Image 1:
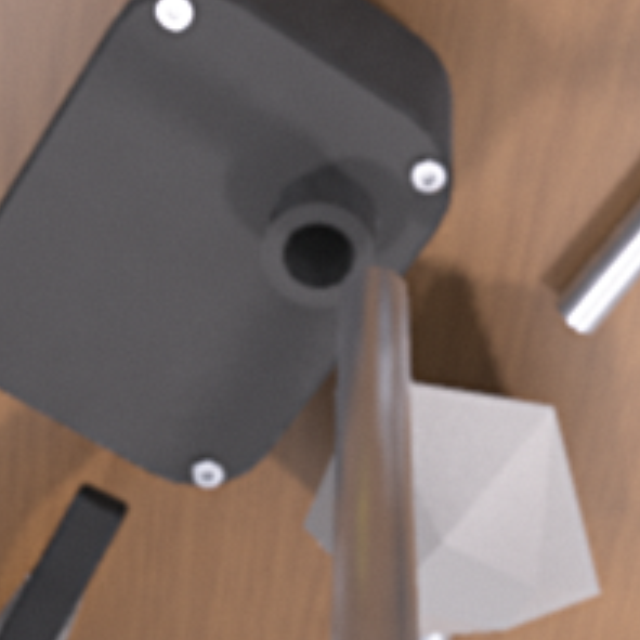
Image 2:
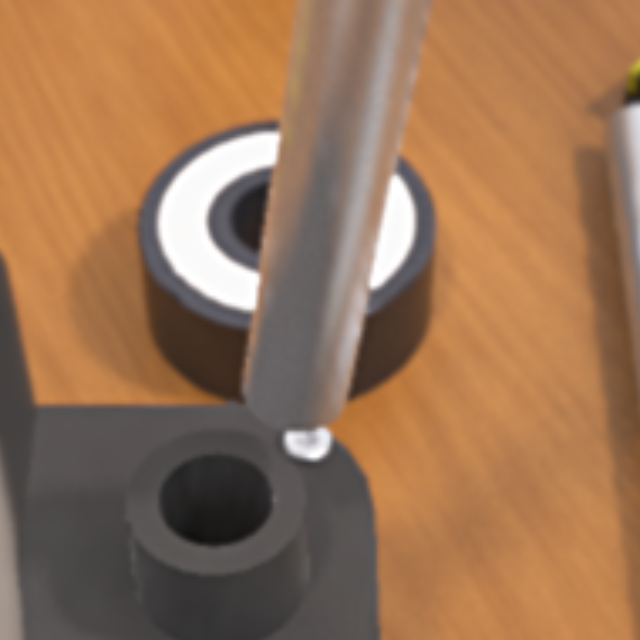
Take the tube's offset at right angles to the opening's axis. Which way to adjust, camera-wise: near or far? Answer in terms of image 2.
Near.
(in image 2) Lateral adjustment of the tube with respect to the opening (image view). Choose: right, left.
Left
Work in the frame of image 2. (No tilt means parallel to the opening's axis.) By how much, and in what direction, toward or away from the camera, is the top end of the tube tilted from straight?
5° toward the camera
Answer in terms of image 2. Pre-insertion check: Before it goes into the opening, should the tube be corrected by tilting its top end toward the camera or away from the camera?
Its top end should be tilted 5° away from the camera.
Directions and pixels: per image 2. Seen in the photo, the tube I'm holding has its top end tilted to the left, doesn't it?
No
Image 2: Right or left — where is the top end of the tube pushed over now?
It is pushed over to the right.
